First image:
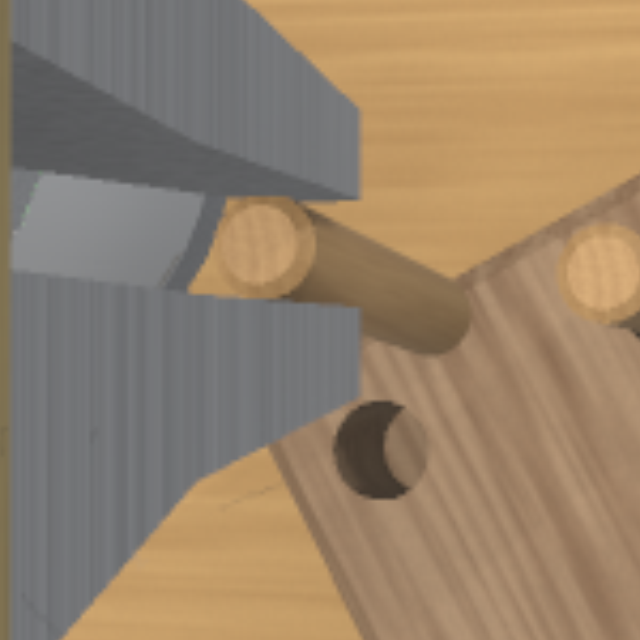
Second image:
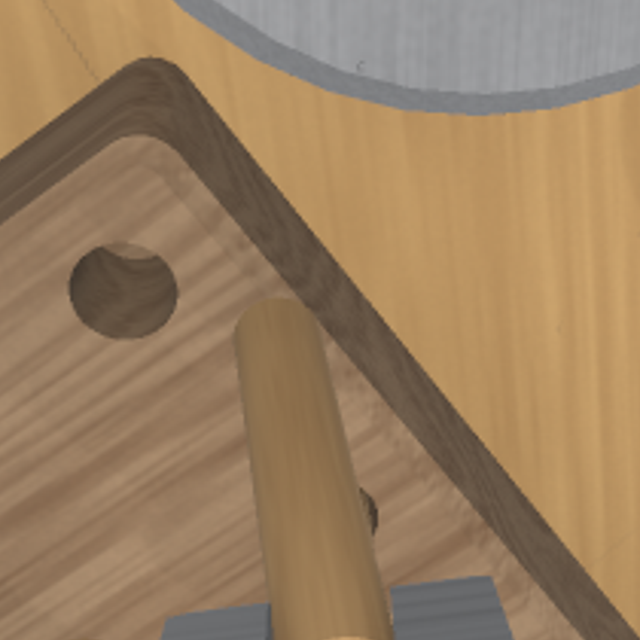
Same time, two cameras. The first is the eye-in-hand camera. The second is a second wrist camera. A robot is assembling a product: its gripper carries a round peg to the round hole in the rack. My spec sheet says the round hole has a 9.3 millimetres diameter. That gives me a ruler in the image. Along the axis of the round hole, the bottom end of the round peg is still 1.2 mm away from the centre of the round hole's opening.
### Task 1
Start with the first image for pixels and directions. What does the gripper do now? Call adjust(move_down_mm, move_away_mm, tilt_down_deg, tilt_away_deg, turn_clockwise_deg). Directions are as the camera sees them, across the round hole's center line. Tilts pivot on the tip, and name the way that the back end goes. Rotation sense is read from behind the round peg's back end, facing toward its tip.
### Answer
adjust(12.6, 4.8, 3, 0, 0)
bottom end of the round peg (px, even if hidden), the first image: [433, 316]
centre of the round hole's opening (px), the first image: [381, 450]
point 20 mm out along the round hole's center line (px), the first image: [314, 454]
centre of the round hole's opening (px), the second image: [123, 292]
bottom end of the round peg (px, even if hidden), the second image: [276, 331]
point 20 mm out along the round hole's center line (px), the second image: [106, 408]
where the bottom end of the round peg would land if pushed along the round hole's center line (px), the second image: [275, 325]
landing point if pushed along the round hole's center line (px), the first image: [437, 316]
